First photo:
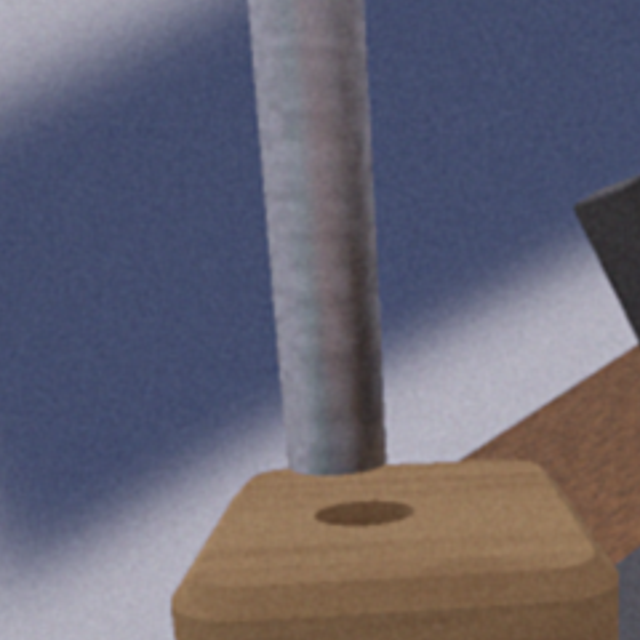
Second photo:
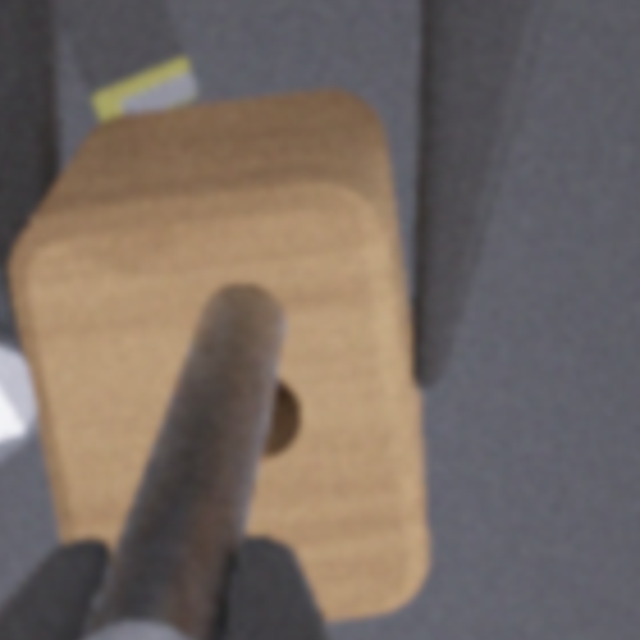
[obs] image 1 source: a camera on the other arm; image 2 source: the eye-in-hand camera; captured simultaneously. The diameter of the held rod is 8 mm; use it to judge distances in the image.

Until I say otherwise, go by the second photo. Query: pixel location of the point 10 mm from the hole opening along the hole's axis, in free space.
x=245, y=461

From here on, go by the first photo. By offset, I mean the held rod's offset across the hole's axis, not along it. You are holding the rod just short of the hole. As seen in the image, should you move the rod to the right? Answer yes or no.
Yes

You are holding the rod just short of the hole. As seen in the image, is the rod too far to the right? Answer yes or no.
No

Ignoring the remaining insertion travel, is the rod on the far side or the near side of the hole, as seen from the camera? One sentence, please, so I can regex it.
It is on the near side.

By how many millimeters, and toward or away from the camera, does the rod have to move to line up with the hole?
12 mm away from the camera.

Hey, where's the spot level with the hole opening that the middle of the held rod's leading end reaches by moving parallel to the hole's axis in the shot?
x=344, y=550

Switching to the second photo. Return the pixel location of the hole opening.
x=253, y=416

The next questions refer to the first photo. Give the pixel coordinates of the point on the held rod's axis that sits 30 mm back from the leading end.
x=310, y=58

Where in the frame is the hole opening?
x=364, y=512

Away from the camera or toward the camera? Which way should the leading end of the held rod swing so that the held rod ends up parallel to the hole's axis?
toward

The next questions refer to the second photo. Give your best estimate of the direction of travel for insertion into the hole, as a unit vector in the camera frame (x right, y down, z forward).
[0.00, -0.30, 0.95]

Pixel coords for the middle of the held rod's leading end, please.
x=243, y=324

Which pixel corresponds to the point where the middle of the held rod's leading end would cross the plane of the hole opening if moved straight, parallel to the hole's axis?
x=249, y=296

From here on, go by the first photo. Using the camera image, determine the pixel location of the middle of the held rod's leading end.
x=338, y=462
